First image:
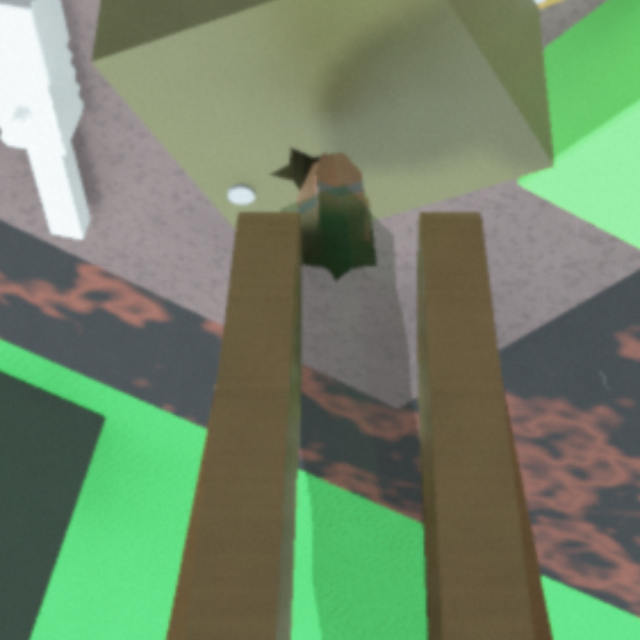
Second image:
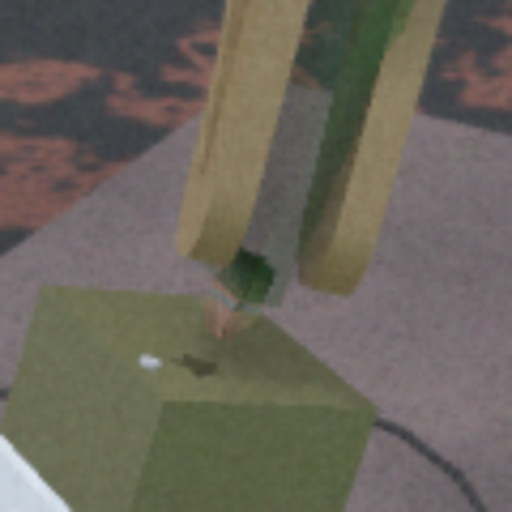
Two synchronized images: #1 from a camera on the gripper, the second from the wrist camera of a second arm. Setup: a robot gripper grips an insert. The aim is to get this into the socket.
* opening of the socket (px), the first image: [309, 171]
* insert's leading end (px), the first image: [330, 161]
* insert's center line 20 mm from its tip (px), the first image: [358, 409]
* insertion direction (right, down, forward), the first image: [0.00, -0.66, 0.75]
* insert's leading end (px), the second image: [218, 333]
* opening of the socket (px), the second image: [199, 366]
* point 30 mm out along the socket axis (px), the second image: [292, 74]
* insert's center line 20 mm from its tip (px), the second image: [299, 150]
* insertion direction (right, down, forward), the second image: [-0.29, 0.91, 0.29]
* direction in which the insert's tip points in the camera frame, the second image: [-0.38, 0.88, 0.29]
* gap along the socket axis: 0.0023 m
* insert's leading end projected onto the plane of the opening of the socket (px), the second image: [211, 354]
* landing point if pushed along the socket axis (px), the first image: [331, 136]
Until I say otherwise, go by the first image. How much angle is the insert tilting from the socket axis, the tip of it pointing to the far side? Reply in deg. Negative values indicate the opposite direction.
-1
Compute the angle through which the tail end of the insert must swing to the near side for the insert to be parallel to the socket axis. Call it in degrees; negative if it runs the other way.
1
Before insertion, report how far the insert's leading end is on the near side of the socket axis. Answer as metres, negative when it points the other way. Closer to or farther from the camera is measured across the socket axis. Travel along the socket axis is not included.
0.0041
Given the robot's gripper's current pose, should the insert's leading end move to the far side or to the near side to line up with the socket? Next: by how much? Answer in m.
far side, 0.0041 m
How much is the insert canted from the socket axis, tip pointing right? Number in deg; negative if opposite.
-6
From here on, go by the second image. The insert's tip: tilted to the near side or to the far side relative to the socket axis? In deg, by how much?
0°
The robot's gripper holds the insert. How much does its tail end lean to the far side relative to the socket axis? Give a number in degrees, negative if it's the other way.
0
